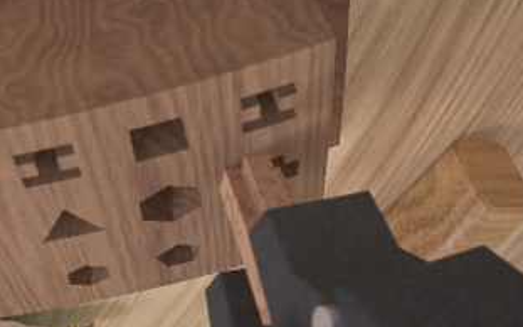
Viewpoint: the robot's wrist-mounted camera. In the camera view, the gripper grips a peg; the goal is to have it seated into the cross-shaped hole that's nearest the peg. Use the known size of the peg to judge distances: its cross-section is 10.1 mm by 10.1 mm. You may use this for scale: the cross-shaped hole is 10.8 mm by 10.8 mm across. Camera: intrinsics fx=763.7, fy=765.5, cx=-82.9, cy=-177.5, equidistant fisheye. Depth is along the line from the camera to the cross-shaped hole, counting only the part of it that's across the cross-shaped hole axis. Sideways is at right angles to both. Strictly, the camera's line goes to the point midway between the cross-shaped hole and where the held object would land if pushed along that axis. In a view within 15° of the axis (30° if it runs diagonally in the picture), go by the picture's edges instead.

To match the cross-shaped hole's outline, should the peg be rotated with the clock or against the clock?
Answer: against
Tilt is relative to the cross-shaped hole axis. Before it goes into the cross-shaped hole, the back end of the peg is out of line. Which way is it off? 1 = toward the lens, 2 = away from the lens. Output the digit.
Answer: 1
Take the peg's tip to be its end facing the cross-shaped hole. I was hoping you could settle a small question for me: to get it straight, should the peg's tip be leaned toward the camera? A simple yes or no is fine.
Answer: Yes
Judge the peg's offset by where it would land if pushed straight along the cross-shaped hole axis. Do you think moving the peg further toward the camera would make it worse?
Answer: Yes
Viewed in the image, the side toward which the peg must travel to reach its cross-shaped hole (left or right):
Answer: Right
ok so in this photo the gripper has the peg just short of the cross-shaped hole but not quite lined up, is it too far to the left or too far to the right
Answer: too far to the left
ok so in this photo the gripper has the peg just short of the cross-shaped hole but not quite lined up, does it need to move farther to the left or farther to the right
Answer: farther to the right
